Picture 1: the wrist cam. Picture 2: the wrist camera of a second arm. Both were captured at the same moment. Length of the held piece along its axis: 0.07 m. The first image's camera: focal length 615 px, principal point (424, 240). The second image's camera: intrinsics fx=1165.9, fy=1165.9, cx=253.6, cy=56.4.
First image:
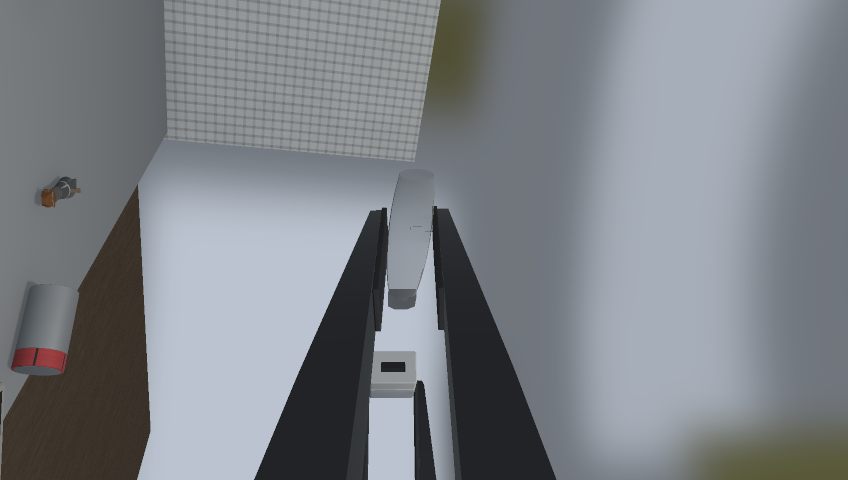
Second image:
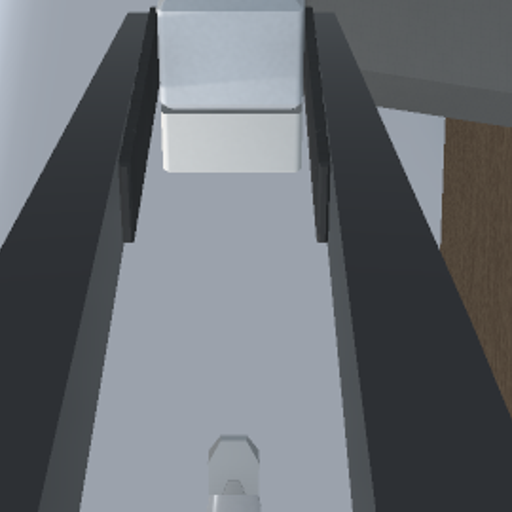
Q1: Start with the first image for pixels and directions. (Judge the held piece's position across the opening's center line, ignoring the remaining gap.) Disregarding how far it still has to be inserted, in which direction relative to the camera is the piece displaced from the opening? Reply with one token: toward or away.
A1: away
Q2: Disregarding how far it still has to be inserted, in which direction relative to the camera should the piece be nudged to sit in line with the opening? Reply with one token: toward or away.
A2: toward
